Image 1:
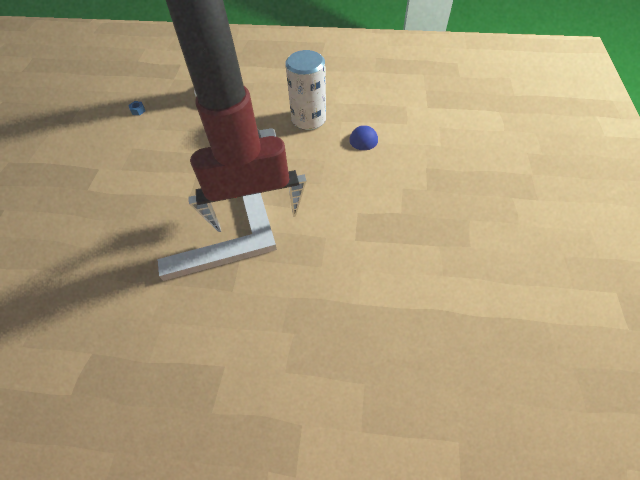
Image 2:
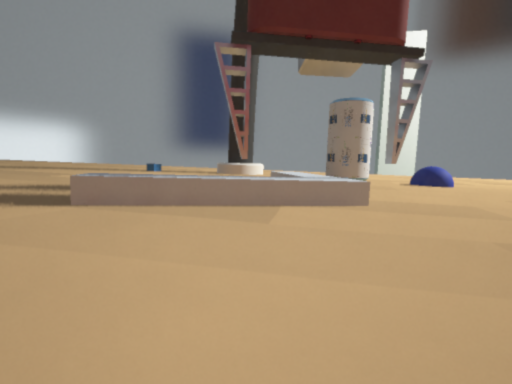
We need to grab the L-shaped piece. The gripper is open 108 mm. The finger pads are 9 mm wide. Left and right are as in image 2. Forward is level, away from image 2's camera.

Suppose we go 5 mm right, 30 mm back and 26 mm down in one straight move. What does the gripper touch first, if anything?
The L-shaped piece
